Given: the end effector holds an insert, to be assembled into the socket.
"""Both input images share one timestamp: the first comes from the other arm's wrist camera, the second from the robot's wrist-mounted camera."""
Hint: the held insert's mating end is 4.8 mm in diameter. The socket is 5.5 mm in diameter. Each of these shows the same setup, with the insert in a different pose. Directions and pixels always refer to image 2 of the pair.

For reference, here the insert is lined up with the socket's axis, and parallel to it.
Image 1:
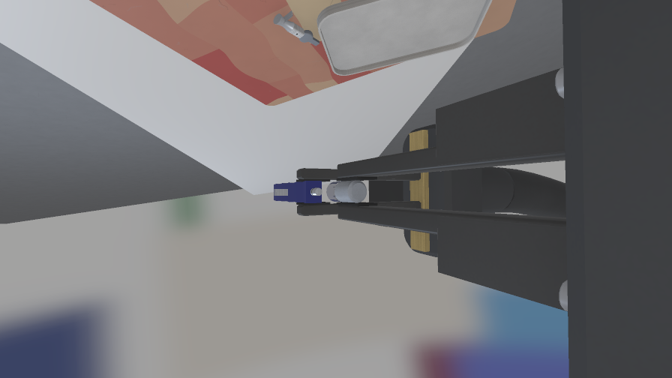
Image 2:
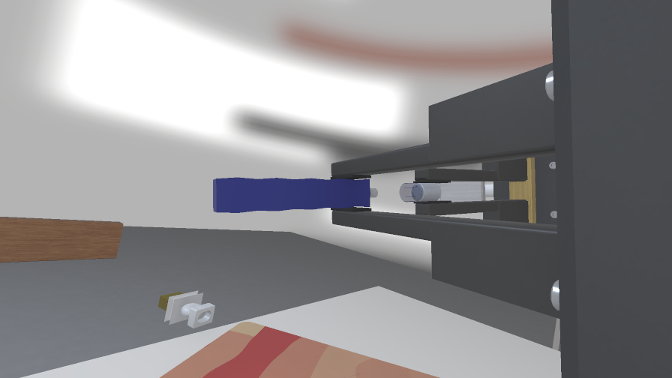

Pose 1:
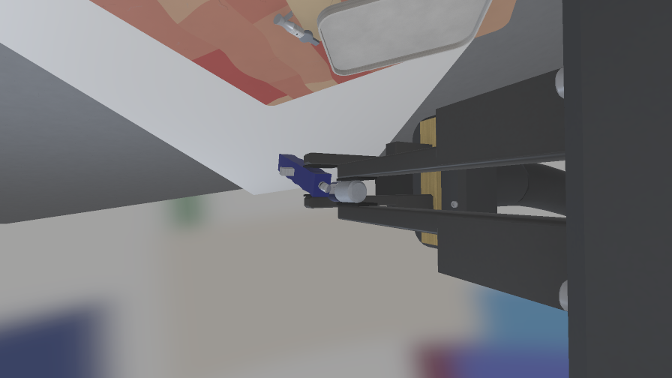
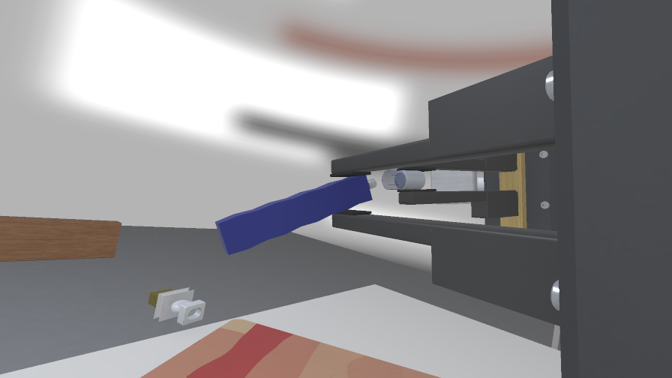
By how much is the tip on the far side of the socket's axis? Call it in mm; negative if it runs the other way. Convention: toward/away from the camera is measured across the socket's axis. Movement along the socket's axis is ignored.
-0.2

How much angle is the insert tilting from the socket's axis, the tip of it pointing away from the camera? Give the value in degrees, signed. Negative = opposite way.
1

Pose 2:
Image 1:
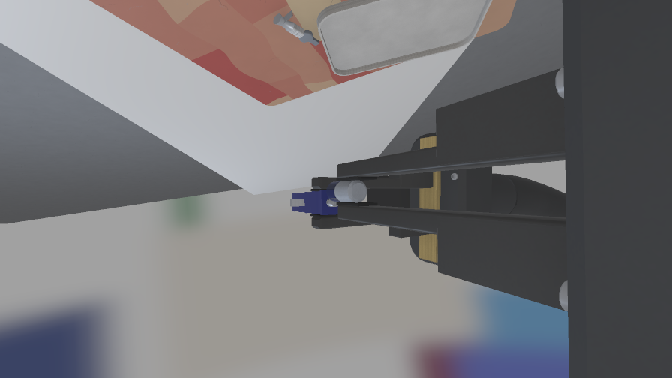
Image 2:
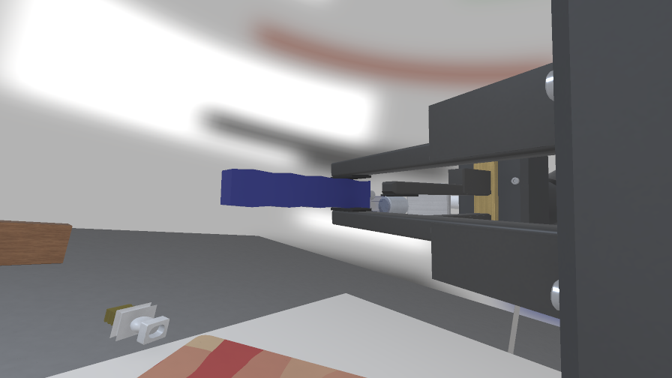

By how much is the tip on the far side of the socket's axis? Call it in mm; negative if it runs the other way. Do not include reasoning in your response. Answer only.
-0.5

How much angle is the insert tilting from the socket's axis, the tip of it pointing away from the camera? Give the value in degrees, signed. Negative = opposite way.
6
